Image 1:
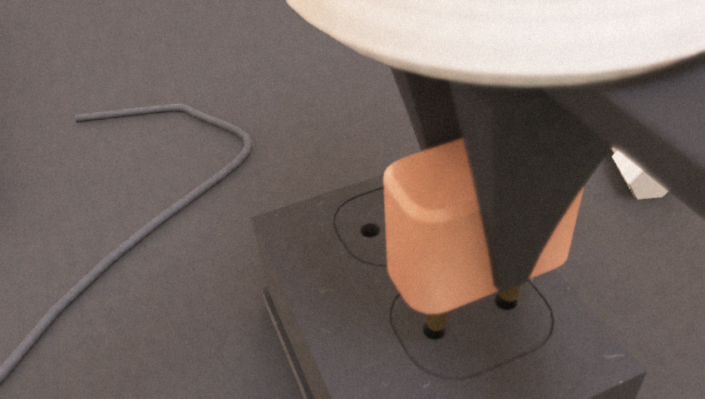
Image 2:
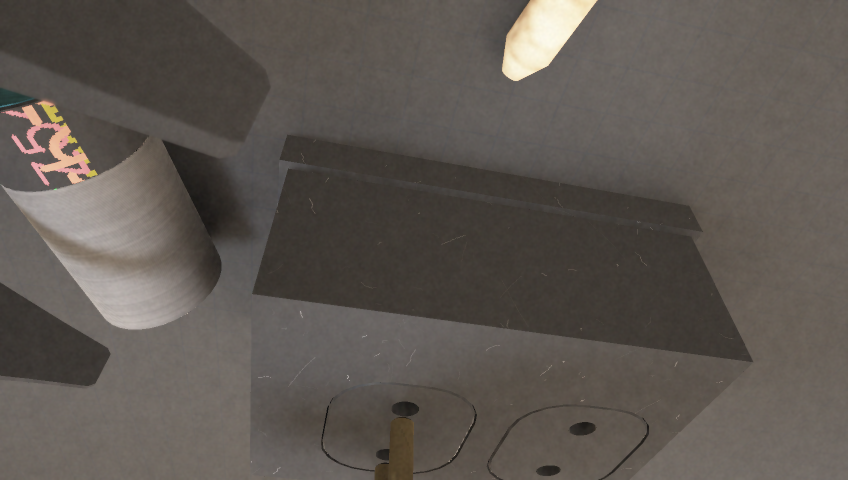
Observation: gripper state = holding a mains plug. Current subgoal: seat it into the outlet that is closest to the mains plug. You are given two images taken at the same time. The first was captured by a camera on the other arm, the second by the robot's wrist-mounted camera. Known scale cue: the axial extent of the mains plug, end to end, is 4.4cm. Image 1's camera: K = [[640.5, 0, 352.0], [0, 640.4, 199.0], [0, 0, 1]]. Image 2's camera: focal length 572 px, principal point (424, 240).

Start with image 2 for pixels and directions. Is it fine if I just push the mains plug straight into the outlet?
Yes. It's lined up and straight, so guide it straight in.
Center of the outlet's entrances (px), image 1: (470, 315)
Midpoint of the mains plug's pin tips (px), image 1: (473, 309)
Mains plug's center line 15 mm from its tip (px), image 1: (477, 265)
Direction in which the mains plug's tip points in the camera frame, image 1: [0.07, 0.74, 0.67]
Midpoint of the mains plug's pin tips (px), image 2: (393, 445)
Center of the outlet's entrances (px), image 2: (396, 433)
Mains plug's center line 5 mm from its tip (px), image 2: (392, 469)
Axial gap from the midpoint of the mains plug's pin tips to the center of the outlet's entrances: 2.5 mm
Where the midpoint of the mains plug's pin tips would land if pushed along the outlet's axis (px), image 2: (393, 433)
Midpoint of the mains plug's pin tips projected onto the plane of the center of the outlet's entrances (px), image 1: (472, 316)
